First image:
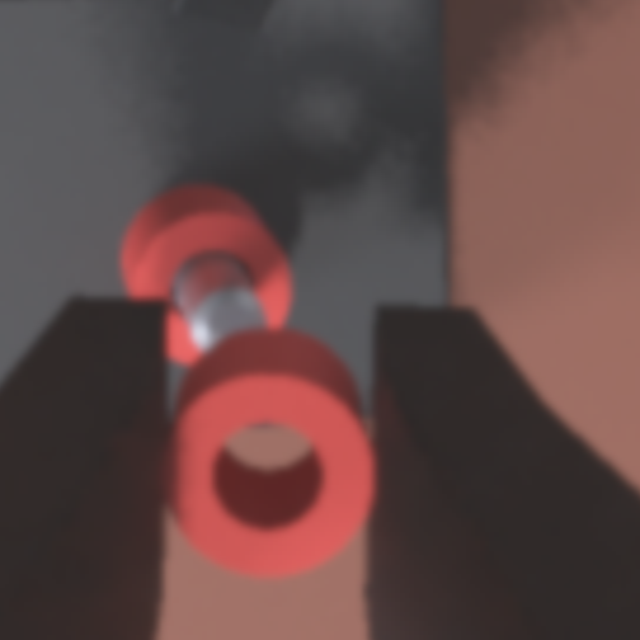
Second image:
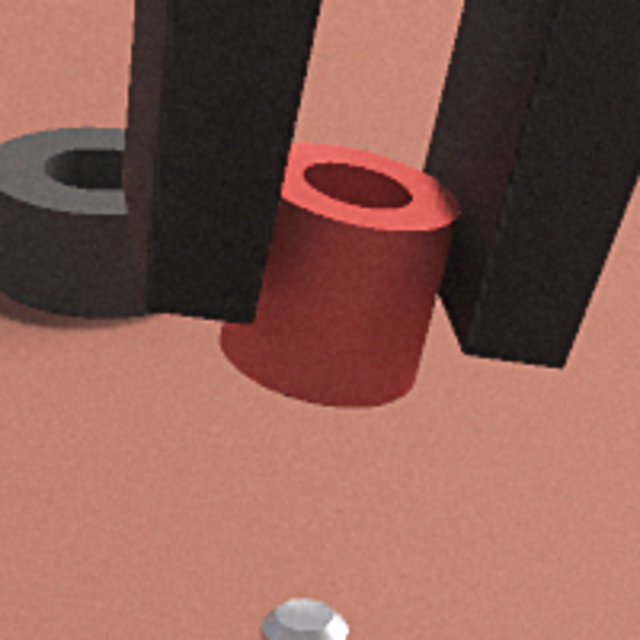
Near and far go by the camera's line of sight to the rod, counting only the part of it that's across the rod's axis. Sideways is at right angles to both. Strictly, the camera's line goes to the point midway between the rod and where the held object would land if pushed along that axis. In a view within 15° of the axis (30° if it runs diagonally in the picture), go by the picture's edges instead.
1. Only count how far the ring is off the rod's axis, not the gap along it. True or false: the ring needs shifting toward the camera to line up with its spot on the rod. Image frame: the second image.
True

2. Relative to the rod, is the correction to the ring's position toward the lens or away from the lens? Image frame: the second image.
Toward the lens

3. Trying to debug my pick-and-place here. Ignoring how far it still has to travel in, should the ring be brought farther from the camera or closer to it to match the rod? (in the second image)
Closer

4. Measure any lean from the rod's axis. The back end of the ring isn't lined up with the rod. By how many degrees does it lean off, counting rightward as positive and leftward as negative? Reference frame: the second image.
+9°

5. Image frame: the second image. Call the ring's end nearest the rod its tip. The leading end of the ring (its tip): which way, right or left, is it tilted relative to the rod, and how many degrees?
Left, 9°

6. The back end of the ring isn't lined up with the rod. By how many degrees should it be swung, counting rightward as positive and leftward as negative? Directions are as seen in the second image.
-9°
